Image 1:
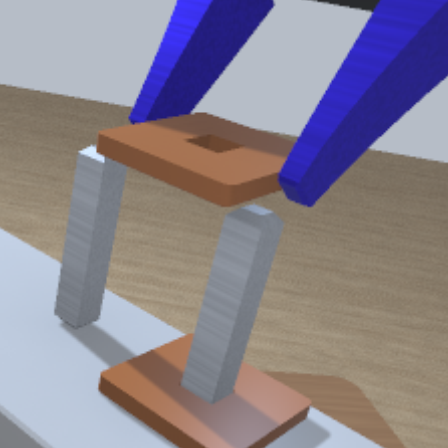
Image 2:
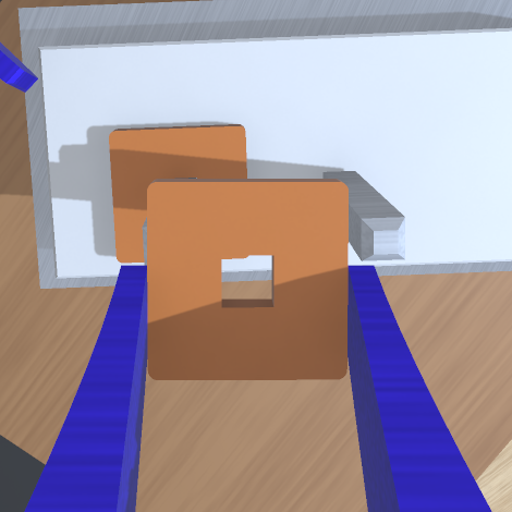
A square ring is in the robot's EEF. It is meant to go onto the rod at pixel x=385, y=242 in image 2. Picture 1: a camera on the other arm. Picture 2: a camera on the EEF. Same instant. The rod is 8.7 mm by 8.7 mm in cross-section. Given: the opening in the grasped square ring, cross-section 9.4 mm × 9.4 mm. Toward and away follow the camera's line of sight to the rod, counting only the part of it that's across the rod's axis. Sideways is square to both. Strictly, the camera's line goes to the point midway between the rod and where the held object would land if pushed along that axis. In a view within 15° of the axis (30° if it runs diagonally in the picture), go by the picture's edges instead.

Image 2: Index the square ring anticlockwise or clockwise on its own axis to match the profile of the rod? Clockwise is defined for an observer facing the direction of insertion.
anticlockwise

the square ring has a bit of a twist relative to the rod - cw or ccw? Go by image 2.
cw

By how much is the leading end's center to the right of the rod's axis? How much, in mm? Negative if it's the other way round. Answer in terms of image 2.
-26.6

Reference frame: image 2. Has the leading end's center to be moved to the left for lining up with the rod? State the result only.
no

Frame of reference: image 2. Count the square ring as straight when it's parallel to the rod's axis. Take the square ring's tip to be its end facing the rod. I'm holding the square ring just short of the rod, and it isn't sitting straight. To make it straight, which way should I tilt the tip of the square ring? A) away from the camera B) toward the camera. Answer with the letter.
B

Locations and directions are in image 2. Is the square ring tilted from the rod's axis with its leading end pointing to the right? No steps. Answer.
no
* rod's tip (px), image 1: (105, 147)
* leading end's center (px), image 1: (210, 163)
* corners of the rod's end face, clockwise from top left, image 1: (91, 145), (104, 144), (118, 149), (105, 151)
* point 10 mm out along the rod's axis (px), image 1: (112, 105)
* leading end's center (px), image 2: (246, 274)
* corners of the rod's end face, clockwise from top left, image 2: (373, 231), (398, 230), (398, 253), (373, 254)
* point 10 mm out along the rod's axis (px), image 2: (401, 260)
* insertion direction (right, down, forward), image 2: [0.00, -0.12, 0.99]
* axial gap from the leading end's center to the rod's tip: 4.3 mm
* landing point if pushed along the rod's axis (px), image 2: (245, 265)
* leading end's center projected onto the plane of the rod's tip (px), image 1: (205, 182)

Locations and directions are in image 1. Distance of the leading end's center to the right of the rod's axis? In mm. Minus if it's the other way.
+24.0

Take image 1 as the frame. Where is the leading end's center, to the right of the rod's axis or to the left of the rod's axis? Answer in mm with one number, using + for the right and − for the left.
+24.0

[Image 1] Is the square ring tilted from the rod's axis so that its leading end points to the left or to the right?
right

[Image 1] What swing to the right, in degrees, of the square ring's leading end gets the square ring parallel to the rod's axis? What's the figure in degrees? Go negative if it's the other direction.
-3
